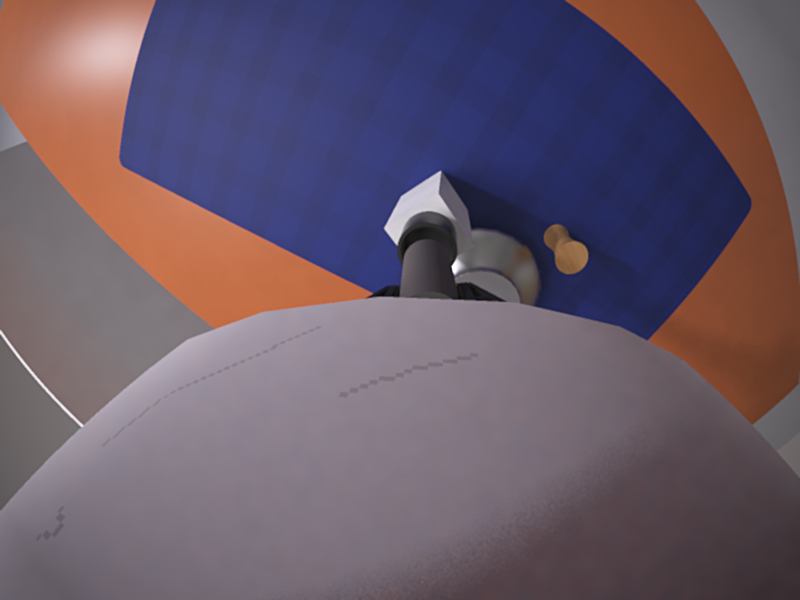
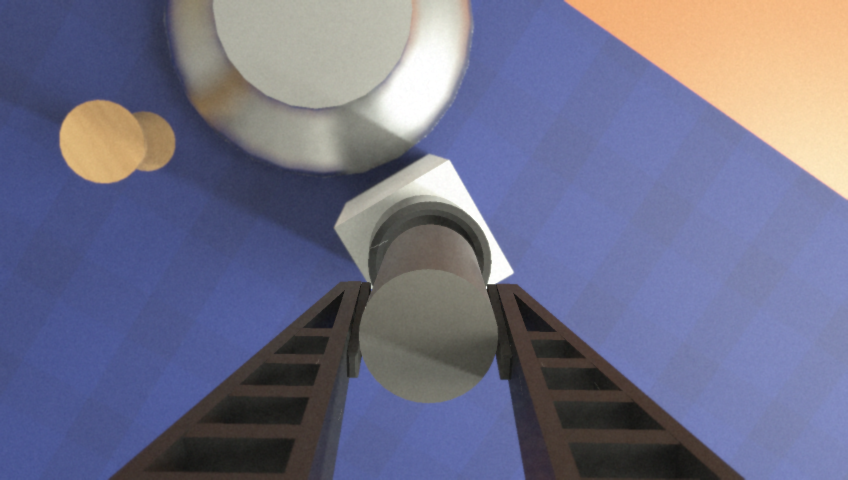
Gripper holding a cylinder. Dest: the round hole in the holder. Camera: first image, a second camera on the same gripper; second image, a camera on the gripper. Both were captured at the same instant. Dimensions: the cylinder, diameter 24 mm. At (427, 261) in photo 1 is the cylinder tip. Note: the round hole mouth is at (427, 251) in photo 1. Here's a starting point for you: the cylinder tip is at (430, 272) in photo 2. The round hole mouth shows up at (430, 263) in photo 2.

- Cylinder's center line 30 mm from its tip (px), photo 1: (428, 290)
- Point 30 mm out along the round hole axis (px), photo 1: (422, 277)
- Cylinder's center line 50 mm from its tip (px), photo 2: (428, 332)
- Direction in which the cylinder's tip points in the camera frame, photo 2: [0.01, -0.17, 0.99]
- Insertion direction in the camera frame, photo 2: [-0.06, -0.14, 0.99]
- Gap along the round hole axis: 13 mm
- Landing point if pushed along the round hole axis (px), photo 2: (426, 263)
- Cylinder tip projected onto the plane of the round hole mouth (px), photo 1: (428, 251)
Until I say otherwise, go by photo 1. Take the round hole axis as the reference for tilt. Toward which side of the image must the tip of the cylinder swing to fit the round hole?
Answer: Right
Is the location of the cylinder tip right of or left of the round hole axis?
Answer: Right
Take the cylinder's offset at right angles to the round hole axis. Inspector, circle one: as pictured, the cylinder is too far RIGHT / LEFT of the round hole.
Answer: Right
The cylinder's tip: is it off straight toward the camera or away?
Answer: Away, by 2°.
